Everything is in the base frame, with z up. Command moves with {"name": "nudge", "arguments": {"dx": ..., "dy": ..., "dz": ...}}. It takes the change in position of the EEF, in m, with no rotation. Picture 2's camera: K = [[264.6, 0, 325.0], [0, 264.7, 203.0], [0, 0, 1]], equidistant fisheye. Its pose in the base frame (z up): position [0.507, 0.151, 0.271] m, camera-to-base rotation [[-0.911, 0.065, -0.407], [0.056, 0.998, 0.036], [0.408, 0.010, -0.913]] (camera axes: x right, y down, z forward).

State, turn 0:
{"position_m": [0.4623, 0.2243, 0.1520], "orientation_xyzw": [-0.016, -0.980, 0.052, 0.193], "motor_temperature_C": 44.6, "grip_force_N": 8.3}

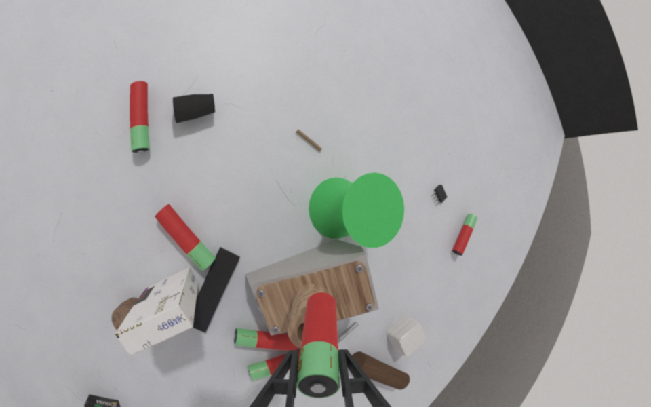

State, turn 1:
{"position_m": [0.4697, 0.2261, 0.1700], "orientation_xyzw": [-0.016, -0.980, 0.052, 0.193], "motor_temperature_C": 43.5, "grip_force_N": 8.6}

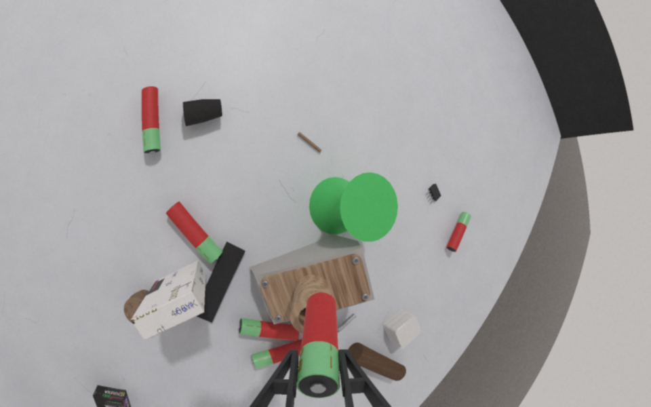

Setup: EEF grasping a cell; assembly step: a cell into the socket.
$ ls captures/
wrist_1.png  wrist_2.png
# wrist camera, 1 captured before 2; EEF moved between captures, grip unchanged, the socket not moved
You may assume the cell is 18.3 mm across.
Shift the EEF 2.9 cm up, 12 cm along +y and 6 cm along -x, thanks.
{"name": "nudge", "arguments": {"dx": -0.0600, "dy": 0.1200, "dz": 0.0290}}
